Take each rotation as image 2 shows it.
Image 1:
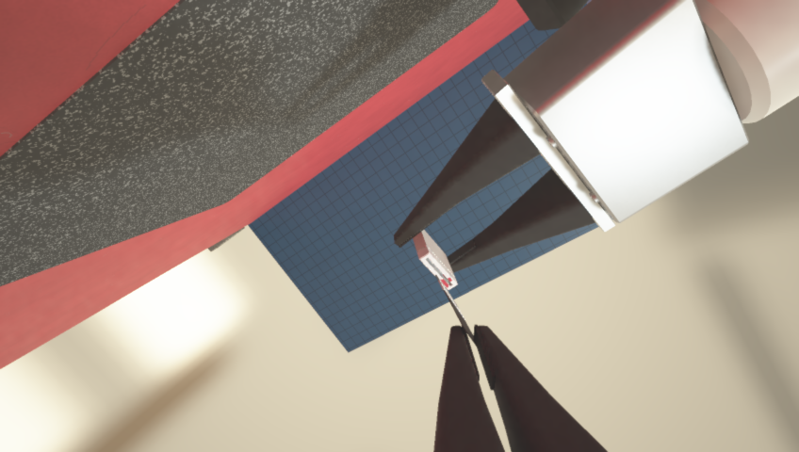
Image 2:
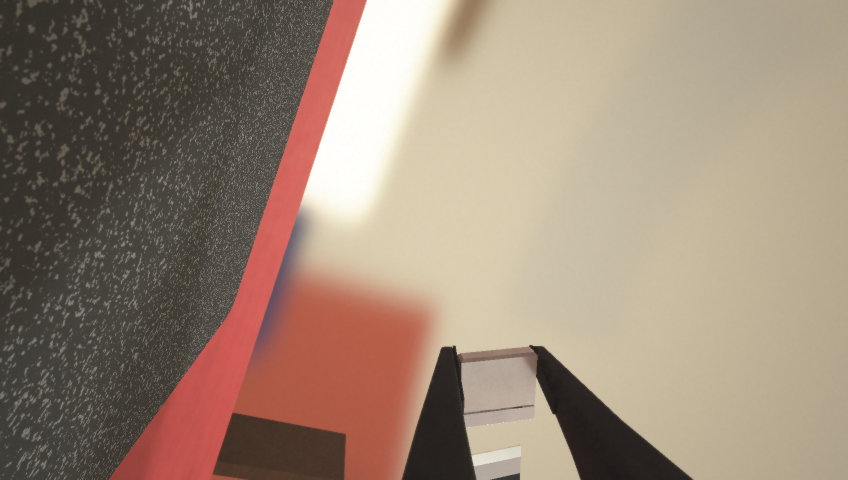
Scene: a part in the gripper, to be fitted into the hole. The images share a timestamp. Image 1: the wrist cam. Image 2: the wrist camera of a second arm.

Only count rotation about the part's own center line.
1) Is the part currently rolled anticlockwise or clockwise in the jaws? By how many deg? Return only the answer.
clockwise, 30°

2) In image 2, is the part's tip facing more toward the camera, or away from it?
toward

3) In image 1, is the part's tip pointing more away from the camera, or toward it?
away
